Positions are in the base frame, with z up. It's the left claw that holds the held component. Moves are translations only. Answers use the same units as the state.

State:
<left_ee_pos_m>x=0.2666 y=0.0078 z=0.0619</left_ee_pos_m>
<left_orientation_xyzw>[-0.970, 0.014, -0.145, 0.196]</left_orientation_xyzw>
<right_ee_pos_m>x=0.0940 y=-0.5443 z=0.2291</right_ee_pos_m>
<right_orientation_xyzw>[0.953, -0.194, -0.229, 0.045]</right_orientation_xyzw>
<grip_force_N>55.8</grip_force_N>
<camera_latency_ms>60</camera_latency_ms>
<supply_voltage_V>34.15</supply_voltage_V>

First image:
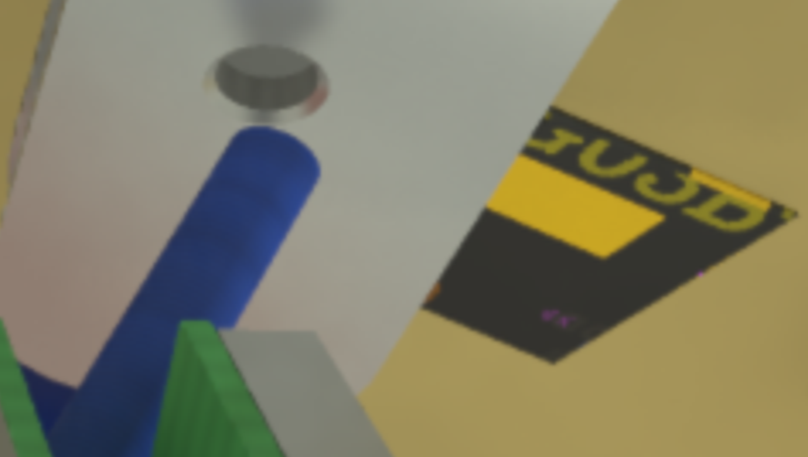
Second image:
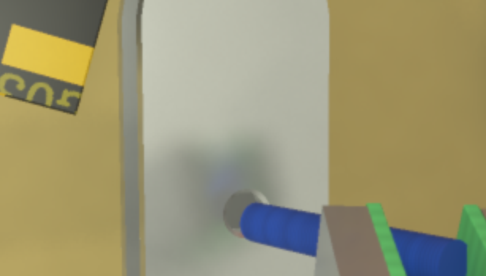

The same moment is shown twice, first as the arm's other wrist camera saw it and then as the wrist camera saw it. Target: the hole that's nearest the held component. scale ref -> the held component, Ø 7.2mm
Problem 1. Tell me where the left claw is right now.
x=0.2666 y=0.0078 z=0.0619
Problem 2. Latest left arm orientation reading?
[-0.970, 0.014, -0.145, 0.196]
